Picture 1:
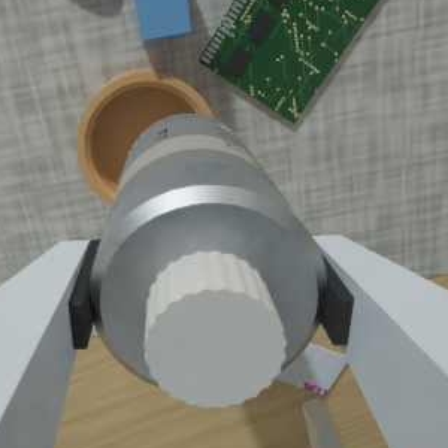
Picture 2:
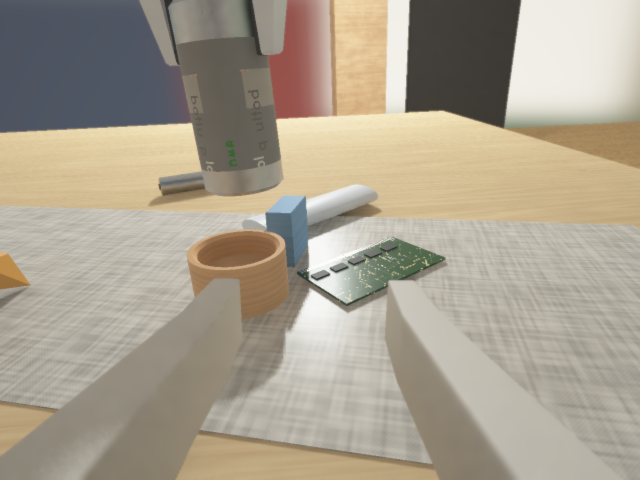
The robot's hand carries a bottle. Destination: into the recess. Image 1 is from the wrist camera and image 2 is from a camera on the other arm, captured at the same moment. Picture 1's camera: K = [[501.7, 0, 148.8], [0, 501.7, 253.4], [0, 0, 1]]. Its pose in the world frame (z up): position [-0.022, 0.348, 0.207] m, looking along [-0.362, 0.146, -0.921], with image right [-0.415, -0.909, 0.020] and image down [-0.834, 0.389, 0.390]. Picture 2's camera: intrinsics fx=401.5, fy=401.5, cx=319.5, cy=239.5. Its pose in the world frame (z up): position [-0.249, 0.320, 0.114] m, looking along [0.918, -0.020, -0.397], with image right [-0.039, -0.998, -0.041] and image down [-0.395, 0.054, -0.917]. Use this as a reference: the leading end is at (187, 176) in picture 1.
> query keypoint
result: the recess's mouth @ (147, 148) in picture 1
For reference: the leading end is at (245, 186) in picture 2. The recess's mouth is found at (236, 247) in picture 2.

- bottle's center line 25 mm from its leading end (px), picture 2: (236, 132)
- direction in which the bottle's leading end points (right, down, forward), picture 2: [0.09, 0.92, 0.38]
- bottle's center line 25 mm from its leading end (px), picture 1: (191, 202)

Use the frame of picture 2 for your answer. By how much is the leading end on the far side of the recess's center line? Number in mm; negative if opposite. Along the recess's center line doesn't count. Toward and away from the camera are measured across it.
-7.7
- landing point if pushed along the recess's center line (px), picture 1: (178, 152)
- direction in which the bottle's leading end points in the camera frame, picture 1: [0.03, -0.40, 0.92]

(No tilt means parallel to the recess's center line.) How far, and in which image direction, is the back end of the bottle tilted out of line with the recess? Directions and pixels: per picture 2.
2.5° to the left
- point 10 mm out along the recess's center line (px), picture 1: (148, 154)
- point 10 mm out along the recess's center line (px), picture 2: (234, 229)
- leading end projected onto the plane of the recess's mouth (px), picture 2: (253, 251)

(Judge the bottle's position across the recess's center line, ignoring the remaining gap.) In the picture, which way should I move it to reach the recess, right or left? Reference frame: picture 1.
left

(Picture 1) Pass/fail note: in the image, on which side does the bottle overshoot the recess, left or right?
Right
